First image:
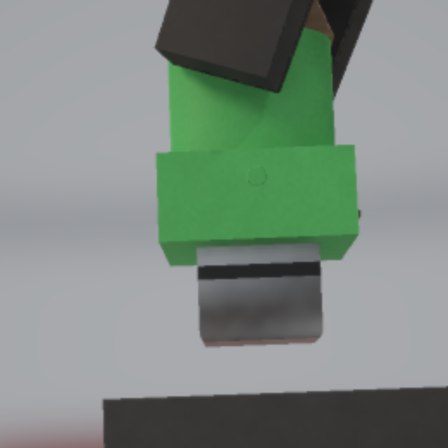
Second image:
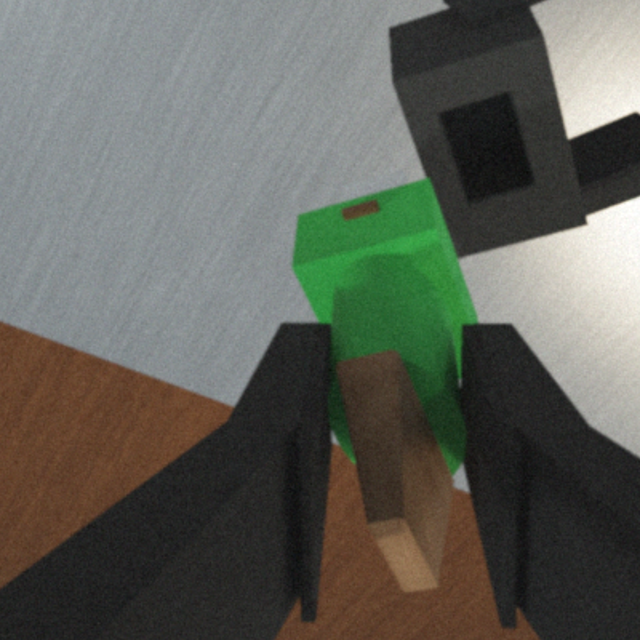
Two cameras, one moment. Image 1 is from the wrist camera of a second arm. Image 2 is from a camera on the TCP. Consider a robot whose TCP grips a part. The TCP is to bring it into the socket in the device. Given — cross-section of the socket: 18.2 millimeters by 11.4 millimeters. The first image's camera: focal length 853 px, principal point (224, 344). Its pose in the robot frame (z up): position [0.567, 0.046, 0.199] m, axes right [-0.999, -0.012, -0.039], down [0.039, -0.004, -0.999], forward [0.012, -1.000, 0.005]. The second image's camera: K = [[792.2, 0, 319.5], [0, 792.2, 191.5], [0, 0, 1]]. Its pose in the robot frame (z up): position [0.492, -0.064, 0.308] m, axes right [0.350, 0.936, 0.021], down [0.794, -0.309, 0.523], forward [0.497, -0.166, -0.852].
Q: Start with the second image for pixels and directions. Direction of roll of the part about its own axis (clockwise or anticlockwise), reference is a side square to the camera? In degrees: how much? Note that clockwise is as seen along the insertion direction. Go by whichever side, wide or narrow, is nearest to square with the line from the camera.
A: anticlockwise, 15.7 degrees
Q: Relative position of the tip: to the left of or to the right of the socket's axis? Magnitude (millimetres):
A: left, 17.5 mm
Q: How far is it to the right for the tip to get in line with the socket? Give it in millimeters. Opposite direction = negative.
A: 17.5
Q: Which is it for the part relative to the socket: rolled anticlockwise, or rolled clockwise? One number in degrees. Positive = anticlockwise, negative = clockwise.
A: -0.1
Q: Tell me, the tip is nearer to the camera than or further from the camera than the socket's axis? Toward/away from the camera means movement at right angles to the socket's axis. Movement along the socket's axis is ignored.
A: further
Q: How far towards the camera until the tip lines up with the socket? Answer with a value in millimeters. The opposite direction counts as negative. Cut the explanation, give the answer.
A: 5.0
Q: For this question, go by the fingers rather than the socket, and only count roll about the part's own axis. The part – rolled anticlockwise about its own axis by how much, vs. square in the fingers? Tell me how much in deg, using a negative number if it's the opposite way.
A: 18.3
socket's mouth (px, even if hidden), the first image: (285, 394)
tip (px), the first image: (260, 342)
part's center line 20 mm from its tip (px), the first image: (255, 205)
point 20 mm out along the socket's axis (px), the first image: (278, 232)
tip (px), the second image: (388, 216)
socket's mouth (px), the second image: (487, 150)
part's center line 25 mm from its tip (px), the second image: (393, 320)
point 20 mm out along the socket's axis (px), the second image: (505, 219)
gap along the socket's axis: 7.8 mm
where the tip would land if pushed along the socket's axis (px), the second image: (387, 190)
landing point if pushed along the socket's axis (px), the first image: (262, 397)
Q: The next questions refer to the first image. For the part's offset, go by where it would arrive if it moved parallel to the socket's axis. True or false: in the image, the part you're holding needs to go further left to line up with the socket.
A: False
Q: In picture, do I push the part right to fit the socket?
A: Yes
